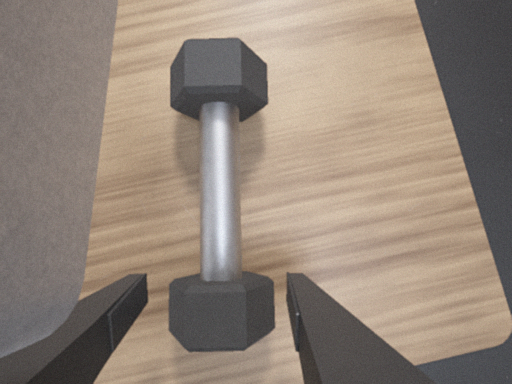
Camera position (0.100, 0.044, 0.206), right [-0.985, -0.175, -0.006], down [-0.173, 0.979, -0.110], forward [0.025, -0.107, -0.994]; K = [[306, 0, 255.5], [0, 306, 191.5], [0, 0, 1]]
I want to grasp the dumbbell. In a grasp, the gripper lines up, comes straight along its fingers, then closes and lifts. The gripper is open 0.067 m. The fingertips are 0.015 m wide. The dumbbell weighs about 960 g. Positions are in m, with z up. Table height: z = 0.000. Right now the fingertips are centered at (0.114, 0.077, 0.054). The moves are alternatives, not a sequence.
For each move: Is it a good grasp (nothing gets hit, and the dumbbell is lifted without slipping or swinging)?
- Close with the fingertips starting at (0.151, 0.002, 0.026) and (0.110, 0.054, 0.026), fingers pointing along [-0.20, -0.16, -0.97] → No
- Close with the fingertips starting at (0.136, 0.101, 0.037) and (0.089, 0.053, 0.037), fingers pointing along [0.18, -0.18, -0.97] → No
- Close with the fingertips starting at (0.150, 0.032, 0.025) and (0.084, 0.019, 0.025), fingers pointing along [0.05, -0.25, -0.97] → Yes
